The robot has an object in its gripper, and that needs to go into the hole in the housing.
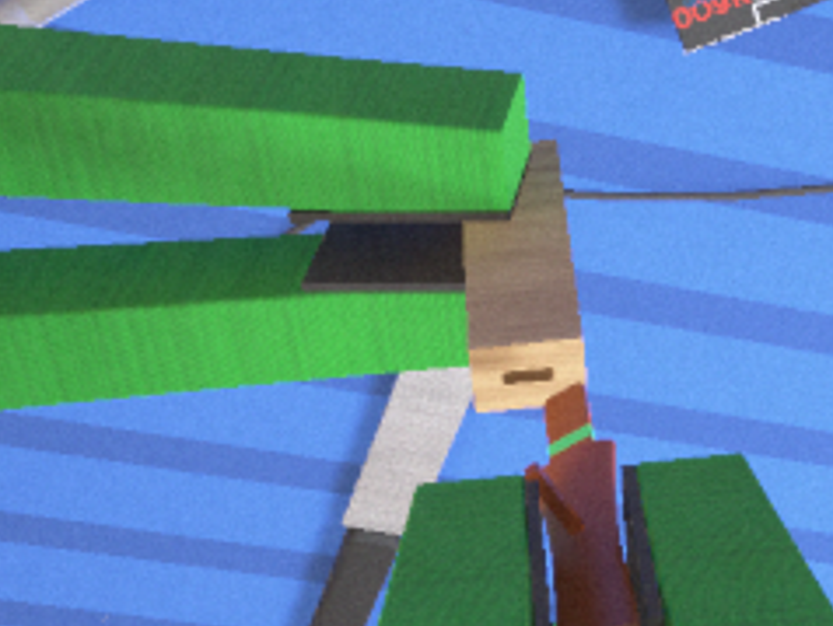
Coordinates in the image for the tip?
[564, 392]
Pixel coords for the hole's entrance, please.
[528, 376]
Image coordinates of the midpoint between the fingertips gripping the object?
[584, 542]
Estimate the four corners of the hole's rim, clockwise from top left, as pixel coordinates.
[501, 372], [554, 367], [555, 379], [502, 385]
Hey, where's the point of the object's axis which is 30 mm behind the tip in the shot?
[593, 608]
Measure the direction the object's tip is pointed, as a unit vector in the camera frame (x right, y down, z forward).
[-0.03, -0.65, 0.76]
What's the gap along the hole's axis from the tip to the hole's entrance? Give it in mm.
3 mm
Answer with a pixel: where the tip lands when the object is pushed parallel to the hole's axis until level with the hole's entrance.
[562, 374]
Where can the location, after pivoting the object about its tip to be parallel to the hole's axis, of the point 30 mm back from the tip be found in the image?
[589, 613]
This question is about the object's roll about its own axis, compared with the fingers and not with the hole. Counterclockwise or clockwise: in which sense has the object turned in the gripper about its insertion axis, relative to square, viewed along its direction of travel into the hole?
Counterclockwise
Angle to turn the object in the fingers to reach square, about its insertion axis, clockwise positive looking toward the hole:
+27°
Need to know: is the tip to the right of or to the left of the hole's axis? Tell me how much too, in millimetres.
right, 3 mm
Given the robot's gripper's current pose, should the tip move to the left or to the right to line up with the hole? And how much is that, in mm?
left, 3 mm
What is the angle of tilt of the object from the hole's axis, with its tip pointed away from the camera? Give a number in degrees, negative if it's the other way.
1
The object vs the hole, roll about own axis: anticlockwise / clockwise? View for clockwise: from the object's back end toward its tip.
anticlockwise
